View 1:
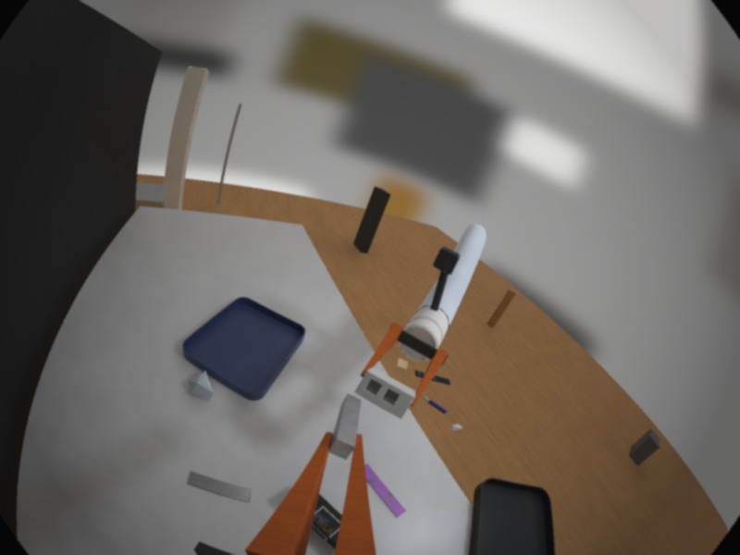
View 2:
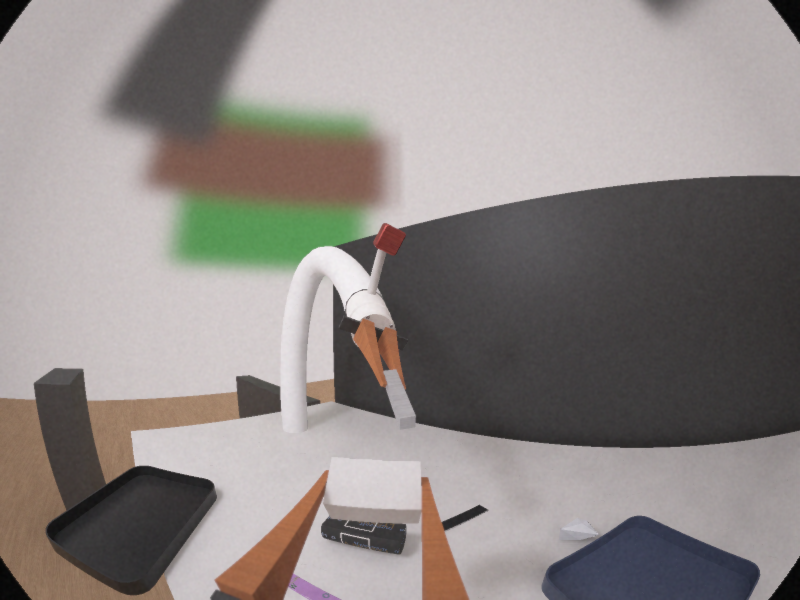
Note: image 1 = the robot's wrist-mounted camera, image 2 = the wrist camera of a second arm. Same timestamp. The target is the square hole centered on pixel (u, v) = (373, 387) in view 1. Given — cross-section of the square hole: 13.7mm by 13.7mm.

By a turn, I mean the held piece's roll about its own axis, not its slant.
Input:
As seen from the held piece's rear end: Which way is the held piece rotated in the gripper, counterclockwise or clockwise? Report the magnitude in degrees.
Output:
Clockwise, 27°

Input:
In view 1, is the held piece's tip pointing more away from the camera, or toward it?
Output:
Away
